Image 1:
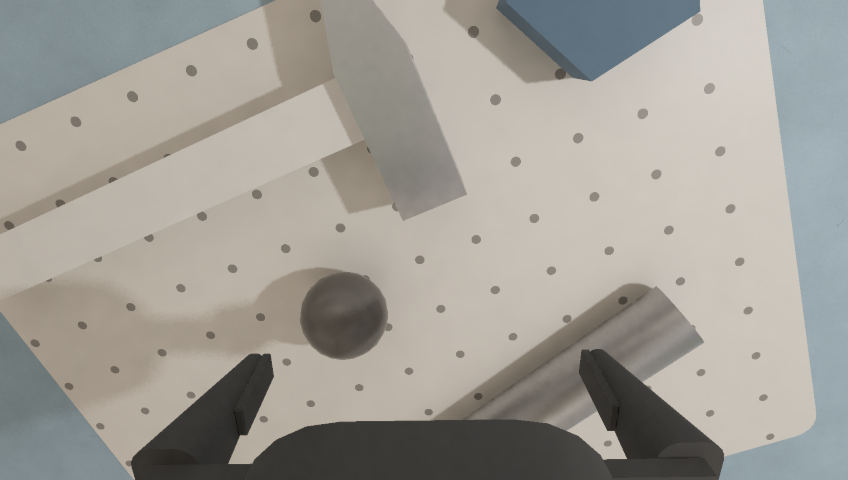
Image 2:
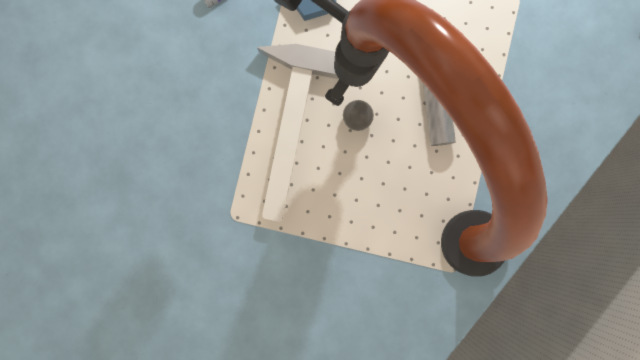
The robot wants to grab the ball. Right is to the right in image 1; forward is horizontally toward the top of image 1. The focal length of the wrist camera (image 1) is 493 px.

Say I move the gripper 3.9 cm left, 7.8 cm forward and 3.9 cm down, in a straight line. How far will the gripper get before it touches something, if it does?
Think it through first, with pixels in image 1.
Path of the gripper's tip: (426, 362) to (305, 90)
Height above the table: 10.4 cm to 6.4 cm
Nothing is in the way.
Answer: All the way
